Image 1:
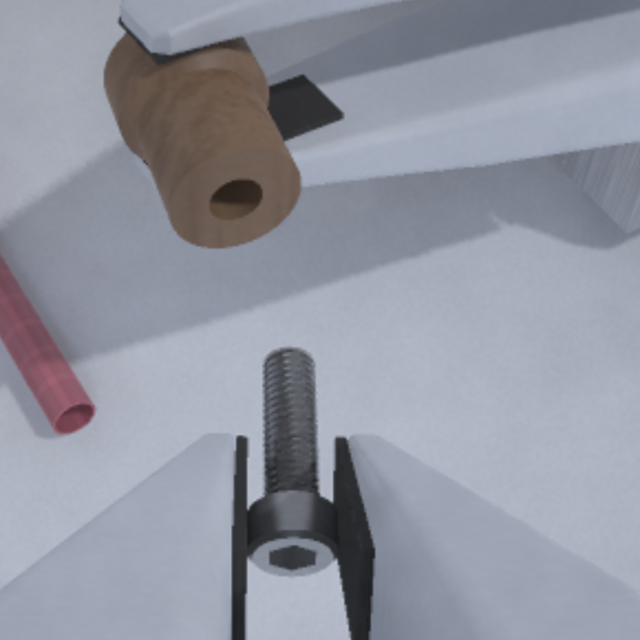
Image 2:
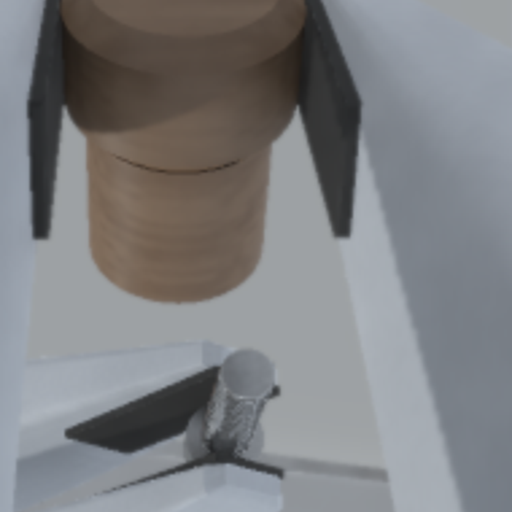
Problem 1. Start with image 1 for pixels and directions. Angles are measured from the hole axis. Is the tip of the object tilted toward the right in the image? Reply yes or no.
yes

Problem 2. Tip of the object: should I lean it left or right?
Left.

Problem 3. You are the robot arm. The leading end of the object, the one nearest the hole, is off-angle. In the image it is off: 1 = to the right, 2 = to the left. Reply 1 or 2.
1

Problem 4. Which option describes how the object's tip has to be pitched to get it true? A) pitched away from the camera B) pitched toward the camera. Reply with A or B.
B

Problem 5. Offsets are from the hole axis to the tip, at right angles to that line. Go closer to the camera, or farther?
Closer.
